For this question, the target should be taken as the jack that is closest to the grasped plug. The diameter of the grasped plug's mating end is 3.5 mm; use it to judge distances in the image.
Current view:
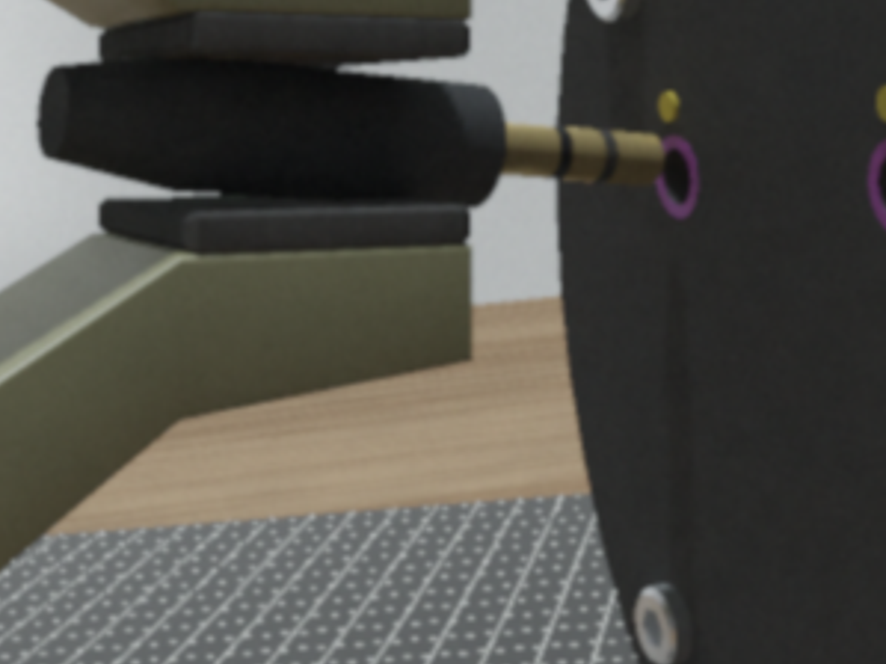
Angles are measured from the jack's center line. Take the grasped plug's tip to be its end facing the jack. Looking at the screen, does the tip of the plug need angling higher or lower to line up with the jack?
Higher
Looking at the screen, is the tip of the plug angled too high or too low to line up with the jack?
Too low
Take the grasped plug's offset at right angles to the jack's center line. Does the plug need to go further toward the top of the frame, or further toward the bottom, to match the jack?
Further toward the bottom
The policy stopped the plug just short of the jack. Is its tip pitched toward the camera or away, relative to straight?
Its tip is pitched away from the camera.
